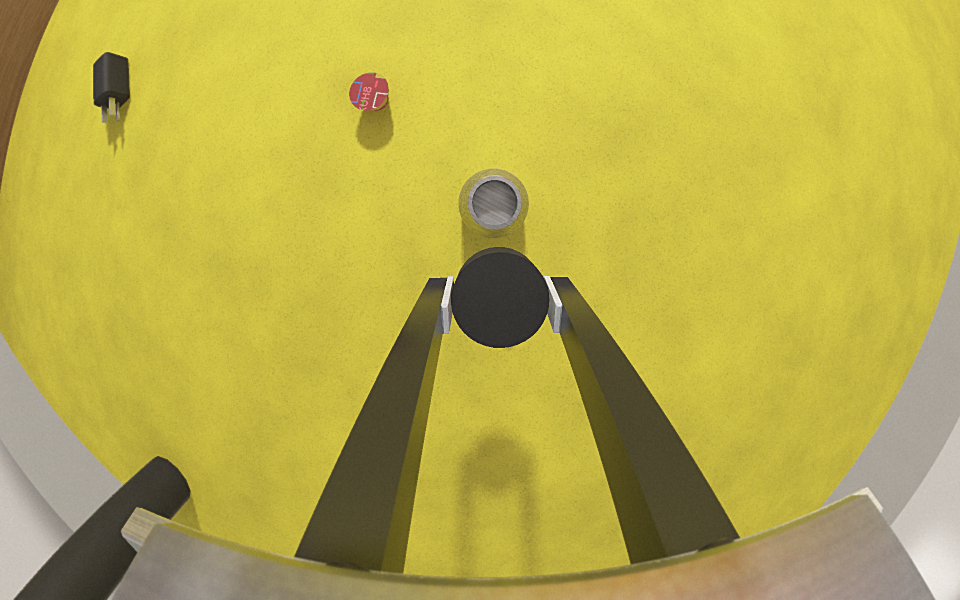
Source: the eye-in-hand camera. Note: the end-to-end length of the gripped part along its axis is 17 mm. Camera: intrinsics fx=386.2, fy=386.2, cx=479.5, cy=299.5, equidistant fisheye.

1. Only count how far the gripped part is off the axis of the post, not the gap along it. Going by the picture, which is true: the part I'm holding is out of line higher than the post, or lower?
lower

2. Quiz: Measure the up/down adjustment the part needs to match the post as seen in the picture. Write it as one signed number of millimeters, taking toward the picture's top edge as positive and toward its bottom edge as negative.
+30.7 mm

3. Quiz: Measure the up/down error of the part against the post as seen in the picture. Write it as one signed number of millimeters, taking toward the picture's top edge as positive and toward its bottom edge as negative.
-30.7 mm
